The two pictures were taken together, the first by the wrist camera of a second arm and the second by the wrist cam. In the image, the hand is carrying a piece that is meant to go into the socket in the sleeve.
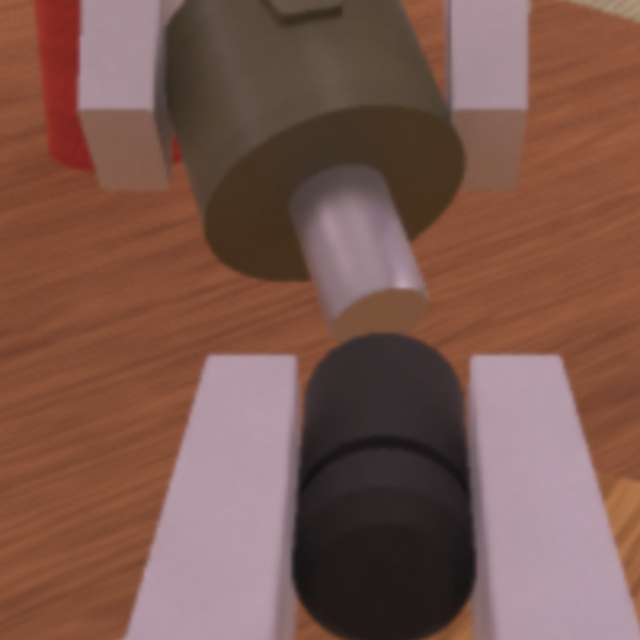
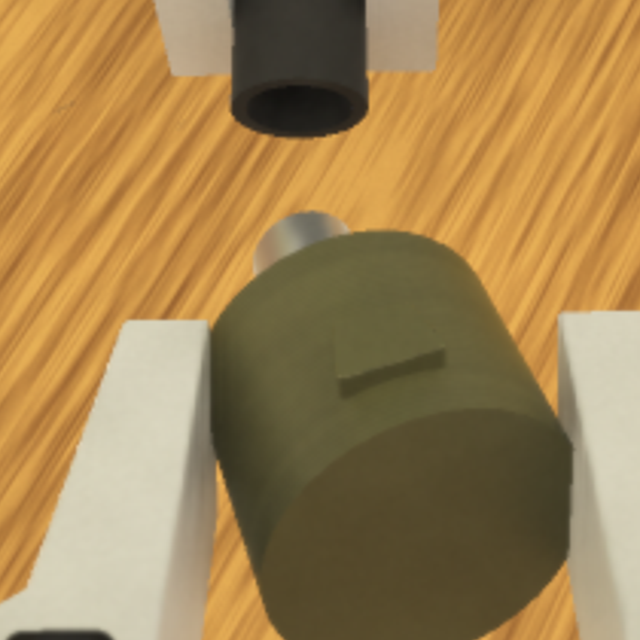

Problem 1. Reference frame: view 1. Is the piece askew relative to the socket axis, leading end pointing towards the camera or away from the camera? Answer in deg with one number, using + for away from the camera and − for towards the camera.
+28.5
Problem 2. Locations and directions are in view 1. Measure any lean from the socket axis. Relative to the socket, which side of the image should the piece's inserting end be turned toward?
Left
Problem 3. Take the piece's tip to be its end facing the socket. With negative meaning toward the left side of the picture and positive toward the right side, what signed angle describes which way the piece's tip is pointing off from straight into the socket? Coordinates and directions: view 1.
+17.4°
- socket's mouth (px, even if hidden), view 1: (383, 405)
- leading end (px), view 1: (380, 318)
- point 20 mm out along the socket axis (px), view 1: (383, 292)
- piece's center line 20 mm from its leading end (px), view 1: (322, 154)
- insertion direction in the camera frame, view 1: [0.00, 0.25, -0.97]
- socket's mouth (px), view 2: (299, 109)
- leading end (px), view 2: (301, 251)
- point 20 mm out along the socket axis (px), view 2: (298, 303)
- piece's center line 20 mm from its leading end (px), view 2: (365, 397)
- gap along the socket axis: 14.9 mm
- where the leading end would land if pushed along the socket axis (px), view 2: (302, 109)
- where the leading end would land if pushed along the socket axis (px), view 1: (380, 405)
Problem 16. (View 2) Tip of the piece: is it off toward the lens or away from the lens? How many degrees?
Away from the lens, 29.3°
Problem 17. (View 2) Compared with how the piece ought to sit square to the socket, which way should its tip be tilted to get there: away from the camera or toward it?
Toward it
